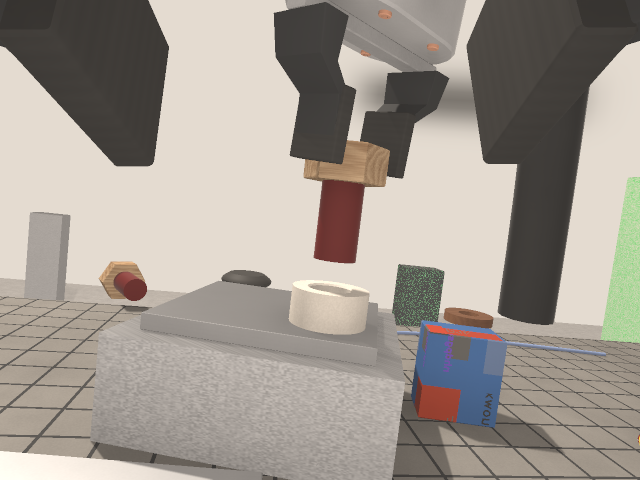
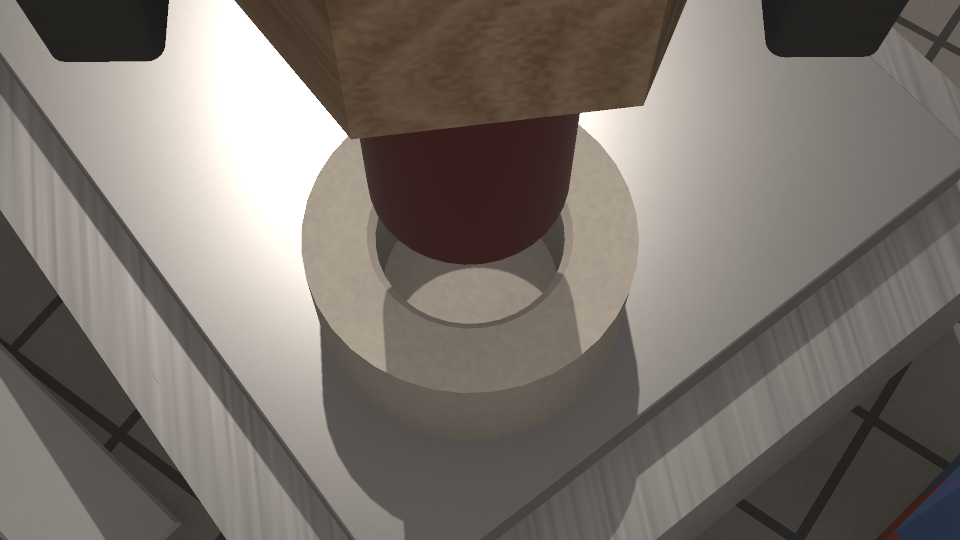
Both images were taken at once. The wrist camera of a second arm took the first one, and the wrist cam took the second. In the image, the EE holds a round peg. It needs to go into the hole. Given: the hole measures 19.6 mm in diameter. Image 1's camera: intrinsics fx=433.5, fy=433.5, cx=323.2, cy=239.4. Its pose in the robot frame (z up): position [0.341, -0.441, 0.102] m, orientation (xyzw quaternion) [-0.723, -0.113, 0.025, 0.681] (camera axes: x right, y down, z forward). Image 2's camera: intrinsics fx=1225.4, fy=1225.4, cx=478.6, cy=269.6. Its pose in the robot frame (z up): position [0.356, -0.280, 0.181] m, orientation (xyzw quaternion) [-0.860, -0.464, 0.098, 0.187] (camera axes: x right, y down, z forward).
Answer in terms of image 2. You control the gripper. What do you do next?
It's lined up and straight, so slide it straight in.
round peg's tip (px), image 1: [334, 259]
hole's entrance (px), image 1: [331, 287]
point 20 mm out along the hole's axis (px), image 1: [336, 243]
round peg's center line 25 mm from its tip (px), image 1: [341, 204]
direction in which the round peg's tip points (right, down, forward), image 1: [-0.12, 0.99, 0.07]
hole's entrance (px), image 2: [470, 232]
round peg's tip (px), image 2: [468, 172]
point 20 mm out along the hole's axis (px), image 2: [469, 132]
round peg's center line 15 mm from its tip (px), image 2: [467, 84]
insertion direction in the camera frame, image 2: [0.00, 0.41, 0.91]
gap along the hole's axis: 13 mm
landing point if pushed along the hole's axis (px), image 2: [469, 233]
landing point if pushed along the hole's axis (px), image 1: [331, 287]
